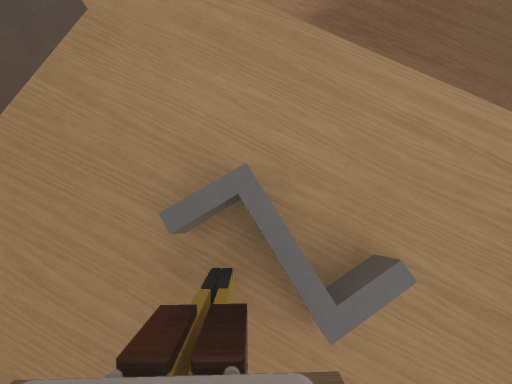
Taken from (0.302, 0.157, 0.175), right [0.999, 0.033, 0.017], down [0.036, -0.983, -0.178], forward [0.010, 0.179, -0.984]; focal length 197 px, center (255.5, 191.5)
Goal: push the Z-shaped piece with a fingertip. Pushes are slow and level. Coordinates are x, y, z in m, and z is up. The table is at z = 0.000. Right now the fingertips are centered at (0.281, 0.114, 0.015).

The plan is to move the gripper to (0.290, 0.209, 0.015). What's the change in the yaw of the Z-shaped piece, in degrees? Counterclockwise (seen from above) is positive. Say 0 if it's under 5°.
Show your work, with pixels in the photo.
The push goes from (222, 283) to (239, 164).
In the photo, it goes mostly up.
The center of mass is at (281, 245).
The push's line passes left of the center of mass.
Pushing up, left of the center of mass, turns it clockwise.
Answer: -20
